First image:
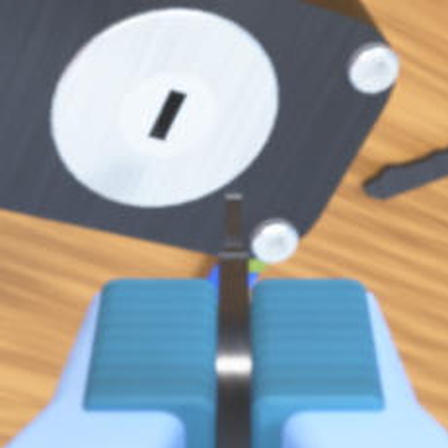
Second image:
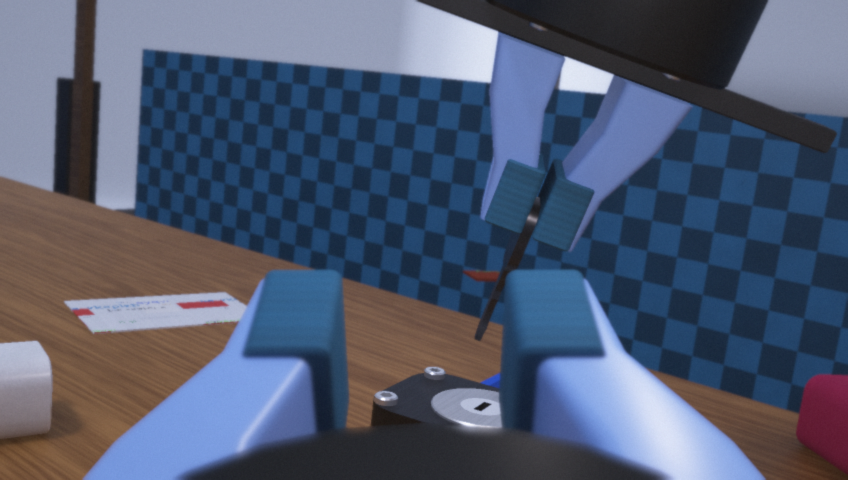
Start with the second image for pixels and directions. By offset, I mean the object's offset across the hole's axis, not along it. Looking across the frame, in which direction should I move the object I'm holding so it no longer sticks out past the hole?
To the right.
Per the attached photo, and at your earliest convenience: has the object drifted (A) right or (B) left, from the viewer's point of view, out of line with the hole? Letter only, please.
B
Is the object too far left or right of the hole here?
left
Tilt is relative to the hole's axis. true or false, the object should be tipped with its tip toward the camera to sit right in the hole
true
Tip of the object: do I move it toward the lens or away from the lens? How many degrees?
Toward the lens, 8°
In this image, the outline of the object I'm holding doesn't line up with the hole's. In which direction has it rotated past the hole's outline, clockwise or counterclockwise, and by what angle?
Counterclockwise, 25°.
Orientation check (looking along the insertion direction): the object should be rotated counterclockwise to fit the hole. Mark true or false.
False
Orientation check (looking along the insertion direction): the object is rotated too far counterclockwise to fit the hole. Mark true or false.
True
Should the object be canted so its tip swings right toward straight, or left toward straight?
Right
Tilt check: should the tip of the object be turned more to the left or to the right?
right
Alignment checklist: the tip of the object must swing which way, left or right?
right
